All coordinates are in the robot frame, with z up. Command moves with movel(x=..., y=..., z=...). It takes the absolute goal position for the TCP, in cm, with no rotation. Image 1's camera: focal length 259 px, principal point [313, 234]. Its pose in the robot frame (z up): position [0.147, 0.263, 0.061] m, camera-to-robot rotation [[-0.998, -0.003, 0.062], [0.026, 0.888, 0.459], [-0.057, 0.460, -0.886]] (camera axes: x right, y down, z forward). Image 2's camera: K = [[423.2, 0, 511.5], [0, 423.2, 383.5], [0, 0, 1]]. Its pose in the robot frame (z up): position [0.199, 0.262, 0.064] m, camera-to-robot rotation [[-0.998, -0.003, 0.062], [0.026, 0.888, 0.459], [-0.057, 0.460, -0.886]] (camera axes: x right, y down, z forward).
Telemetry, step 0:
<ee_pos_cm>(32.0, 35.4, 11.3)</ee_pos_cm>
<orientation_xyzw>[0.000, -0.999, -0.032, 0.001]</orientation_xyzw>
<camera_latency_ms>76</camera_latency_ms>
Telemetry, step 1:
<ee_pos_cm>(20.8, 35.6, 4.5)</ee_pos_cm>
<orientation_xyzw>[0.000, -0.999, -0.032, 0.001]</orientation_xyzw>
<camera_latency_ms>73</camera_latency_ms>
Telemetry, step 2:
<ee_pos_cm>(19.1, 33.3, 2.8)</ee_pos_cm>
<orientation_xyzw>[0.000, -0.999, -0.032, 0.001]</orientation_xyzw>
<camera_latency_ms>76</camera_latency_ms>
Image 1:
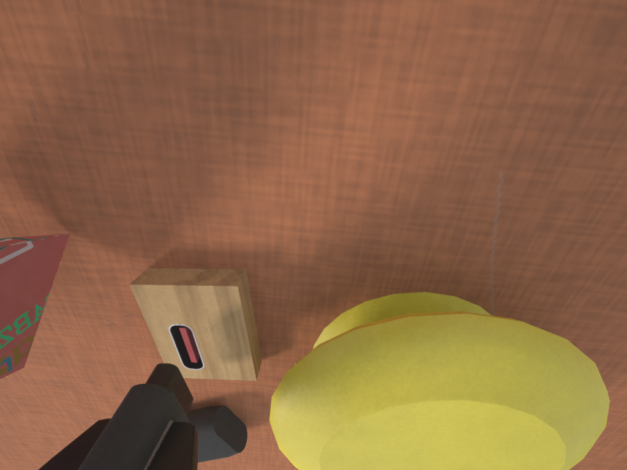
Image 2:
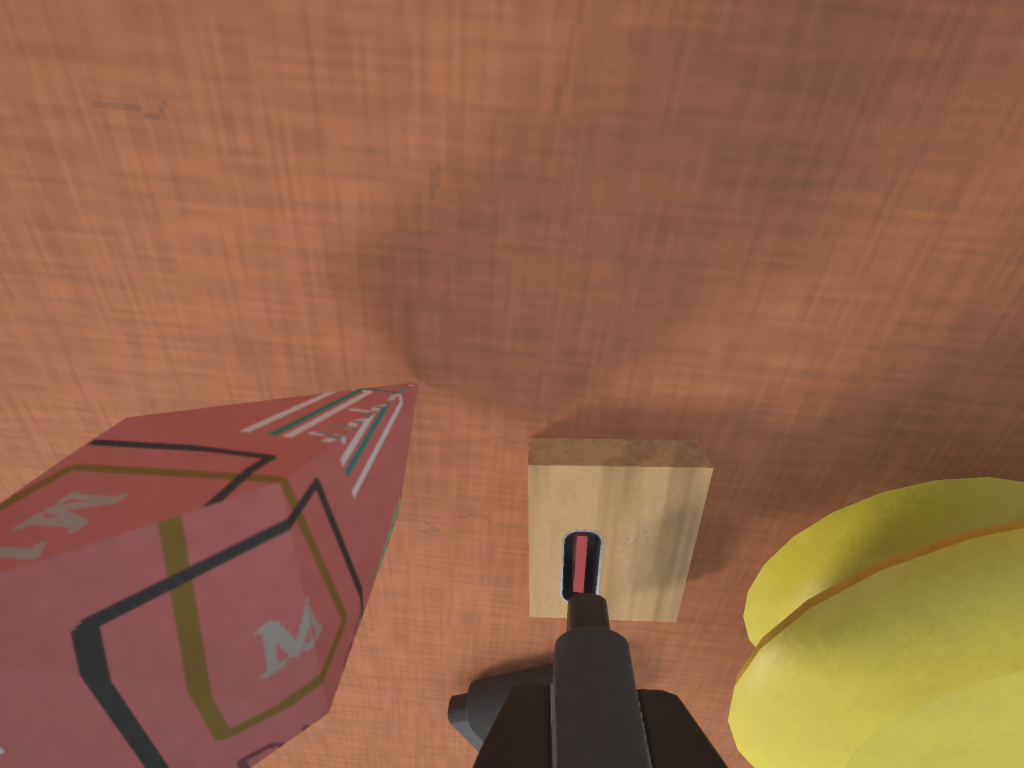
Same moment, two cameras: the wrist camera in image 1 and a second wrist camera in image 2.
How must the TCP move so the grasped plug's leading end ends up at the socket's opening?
movel(x=19.1, y=32.9, z=1.9)
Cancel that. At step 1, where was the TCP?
(20.8, 35.6, 4.5)
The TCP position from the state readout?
(19.1, 33.3, 2.8)
